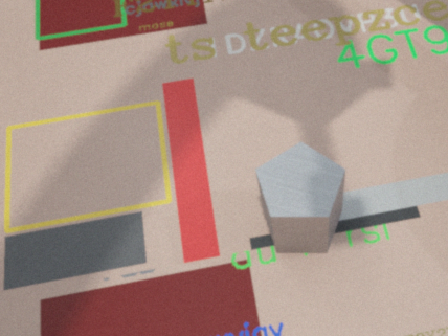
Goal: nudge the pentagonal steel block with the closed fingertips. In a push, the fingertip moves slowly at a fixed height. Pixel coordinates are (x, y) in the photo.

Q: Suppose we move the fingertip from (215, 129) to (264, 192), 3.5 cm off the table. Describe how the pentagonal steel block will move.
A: It slides, and turns counterclockwise by about 20° (seen from above).
